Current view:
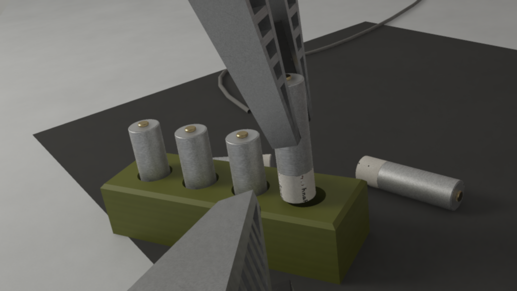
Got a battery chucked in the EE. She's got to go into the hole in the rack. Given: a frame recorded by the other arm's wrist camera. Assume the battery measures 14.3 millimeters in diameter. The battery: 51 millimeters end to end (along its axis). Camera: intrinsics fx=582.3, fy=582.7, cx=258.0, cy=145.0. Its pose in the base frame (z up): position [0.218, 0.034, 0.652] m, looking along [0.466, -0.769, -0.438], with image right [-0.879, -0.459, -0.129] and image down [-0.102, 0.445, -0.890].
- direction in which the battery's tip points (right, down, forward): [0.13, 0.89, 0.44]
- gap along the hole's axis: 1.8 mm
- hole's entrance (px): (305, 196)

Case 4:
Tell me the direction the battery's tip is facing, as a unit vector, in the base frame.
[0.00, 0.00, -1.00]
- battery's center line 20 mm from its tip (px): (293, 151)
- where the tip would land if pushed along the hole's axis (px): (298, 198)

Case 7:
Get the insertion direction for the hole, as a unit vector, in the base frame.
[0.00, 0.00, -1.00]
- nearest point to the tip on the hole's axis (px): (305, 192)
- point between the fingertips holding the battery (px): (293, 131)
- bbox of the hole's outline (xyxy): [285, 185, 326, 207]

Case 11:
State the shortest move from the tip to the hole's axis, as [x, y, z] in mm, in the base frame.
[-2.0, -2.4, 0.0]
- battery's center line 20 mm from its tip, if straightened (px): (293, 151)

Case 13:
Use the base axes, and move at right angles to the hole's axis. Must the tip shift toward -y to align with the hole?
yes
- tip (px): (298, 194)

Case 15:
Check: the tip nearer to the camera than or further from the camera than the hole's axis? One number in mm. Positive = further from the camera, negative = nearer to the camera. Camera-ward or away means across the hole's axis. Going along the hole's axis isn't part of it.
-1.2
